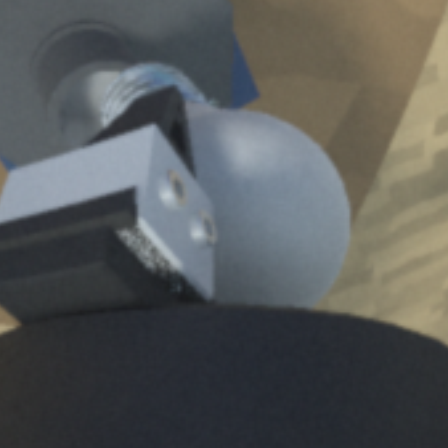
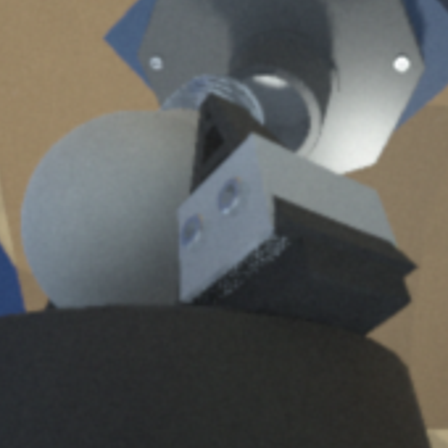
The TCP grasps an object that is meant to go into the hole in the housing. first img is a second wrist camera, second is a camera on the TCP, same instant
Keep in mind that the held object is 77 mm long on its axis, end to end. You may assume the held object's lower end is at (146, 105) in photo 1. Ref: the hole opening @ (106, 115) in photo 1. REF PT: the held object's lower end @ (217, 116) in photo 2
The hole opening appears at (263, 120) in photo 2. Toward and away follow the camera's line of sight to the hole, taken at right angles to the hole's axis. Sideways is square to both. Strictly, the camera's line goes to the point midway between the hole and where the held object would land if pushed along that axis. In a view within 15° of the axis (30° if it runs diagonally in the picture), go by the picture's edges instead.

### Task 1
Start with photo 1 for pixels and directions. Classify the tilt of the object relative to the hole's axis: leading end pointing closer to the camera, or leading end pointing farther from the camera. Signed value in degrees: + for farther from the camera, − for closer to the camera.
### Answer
-1

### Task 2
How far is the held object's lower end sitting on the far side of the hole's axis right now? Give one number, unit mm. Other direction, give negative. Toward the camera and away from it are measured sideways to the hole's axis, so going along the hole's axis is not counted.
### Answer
-3

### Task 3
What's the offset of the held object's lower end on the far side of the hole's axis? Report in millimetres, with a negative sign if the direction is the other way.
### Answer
-3

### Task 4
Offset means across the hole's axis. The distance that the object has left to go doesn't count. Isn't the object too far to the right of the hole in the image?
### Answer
Yes

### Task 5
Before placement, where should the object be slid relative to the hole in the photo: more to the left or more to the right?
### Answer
It should be slid more to the left.
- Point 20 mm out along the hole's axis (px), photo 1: (124, 149)
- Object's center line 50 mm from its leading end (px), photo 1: (221, 211)
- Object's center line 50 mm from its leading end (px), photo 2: (148, 213)
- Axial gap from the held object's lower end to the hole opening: 11 mm
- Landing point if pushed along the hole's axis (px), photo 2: (228, 101)
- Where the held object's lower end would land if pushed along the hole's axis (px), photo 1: (135, 88)
